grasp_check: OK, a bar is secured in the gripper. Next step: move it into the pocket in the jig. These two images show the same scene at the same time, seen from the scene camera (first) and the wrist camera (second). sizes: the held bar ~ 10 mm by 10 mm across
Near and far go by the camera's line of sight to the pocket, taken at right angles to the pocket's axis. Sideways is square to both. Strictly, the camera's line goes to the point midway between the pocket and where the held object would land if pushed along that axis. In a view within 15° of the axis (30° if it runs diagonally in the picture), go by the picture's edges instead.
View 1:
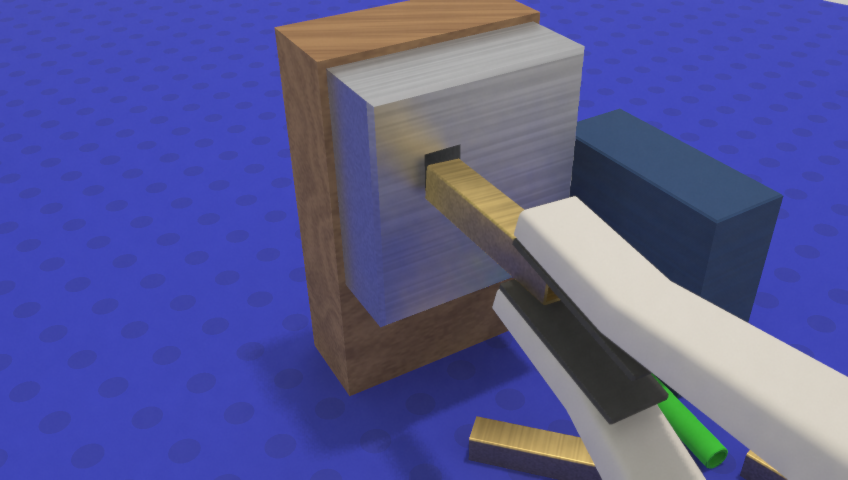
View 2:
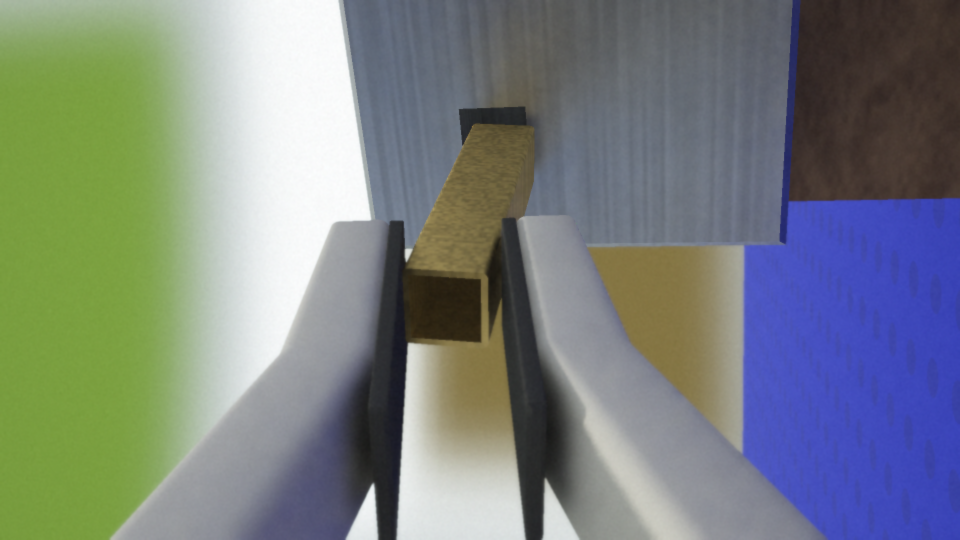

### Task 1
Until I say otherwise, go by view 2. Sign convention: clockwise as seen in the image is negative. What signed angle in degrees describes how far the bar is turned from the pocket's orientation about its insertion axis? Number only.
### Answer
-4
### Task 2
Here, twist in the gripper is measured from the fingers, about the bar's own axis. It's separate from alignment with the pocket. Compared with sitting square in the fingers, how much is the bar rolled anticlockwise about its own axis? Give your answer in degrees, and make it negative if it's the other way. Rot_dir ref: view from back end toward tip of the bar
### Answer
0
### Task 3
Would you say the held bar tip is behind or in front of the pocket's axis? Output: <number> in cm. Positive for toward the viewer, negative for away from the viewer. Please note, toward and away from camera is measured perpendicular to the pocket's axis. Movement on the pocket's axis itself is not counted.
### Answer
-0.08
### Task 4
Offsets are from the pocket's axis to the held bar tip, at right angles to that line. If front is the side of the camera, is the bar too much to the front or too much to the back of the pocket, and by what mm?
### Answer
Too much to the back, 0.8 mm.
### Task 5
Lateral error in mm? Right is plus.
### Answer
2.2 mm
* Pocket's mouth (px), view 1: (442, 167)
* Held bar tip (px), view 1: (442, 179)
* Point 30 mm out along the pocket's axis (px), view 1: (508, 221)
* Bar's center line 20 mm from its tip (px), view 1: (485, 214)
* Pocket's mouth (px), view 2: (494, 139)
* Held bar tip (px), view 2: (503, 154)
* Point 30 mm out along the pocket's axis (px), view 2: (463, 215)
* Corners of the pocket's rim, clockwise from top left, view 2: (458, 108), (525, 106), (529, 170), (464, 171)
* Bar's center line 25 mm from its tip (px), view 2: (479, 218)
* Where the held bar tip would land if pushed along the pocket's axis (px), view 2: (505, 148)
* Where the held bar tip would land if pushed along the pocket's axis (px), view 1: (437, 174)
